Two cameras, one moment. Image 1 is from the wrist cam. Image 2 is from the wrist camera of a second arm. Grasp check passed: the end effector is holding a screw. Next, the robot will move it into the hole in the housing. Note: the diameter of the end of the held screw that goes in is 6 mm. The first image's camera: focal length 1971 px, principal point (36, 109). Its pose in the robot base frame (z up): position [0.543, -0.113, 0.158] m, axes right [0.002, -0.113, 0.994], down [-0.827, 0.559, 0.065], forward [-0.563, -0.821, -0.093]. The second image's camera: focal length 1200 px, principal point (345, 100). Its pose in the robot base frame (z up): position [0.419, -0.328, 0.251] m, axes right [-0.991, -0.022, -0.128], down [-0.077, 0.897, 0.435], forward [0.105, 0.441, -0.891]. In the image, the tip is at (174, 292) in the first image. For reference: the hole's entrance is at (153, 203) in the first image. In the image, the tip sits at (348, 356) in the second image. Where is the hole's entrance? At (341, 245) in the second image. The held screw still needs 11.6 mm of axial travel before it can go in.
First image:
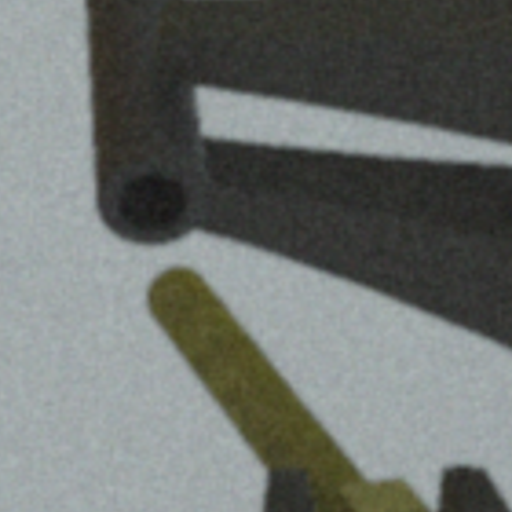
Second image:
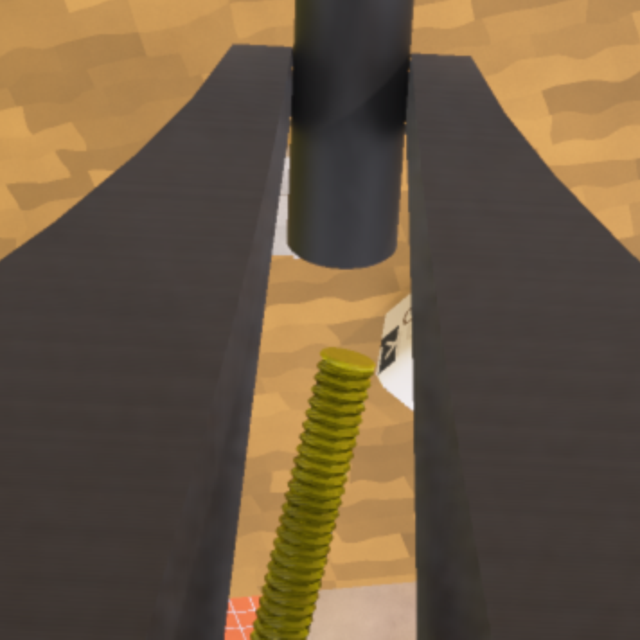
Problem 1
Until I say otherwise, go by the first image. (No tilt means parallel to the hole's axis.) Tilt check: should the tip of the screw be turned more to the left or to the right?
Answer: right
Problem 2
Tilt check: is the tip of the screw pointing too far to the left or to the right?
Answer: left
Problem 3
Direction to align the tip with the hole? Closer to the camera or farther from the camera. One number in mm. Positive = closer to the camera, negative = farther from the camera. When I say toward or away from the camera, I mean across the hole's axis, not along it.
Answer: 1.6
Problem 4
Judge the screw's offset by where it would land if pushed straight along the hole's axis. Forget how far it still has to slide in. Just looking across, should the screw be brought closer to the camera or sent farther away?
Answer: closer
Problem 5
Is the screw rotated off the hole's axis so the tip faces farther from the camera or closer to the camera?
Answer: Farther
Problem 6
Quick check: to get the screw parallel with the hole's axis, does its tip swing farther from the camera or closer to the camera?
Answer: Closer
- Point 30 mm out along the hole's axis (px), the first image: (173, 420)
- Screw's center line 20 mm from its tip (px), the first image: (264, 408)
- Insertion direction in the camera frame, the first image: [-0.01, -0.55, 0.83]
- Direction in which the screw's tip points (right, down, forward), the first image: [-0.30, -0.39, 0.87]
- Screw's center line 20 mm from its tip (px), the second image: (302, 544)
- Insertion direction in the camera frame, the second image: [0.05, -0.94, -0.33]
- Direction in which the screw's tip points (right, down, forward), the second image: [0.24, -0.97, -0.05]
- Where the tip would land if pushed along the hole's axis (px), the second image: (354, 252)
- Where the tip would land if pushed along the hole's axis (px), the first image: (166, 215)
